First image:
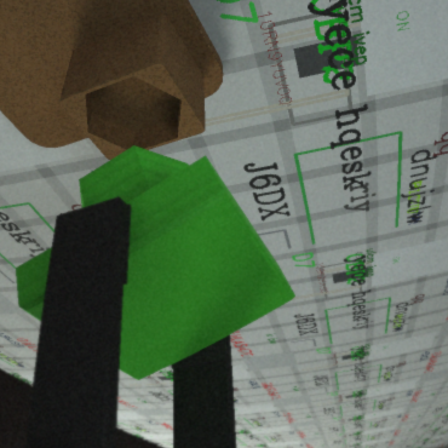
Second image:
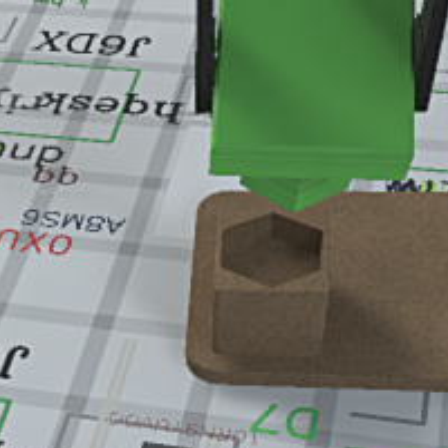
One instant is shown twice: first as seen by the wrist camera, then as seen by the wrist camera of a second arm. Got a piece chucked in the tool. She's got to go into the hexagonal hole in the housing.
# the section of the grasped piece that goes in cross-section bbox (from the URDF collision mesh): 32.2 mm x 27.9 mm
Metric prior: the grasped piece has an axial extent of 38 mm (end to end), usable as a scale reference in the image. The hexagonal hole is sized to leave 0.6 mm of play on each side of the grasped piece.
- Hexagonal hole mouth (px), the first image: [132, 116]
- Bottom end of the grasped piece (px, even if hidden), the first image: [133, 192]
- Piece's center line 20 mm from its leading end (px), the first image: [152, 248]
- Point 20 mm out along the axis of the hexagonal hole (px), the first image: [127, 166]
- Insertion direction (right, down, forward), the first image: [0.03, -0.71, 0.70]
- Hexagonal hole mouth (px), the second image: [272, 248]
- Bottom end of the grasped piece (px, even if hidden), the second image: [294, 161]
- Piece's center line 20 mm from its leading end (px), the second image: [304, 113]
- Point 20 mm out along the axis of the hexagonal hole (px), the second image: [277, 191]
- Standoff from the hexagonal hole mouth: 33.1 mm
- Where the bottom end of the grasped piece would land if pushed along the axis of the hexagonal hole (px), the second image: [284, 260]
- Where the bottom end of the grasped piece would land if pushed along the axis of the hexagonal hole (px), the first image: [141, 104]
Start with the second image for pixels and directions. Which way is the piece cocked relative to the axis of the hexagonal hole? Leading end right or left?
Left
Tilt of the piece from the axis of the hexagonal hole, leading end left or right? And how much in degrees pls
3 degrees left
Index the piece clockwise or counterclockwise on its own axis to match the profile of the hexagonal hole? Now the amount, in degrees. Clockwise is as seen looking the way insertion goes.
0 degrees
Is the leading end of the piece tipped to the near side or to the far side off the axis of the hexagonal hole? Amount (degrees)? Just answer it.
20 degrees to the far side
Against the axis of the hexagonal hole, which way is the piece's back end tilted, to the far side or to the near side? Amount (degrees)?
20 degrees to the near side
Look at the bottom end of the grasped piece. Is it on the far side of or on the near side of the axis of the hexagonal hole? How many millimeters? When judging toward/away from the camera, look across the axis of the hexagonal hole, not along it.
4.9 mm to the near side
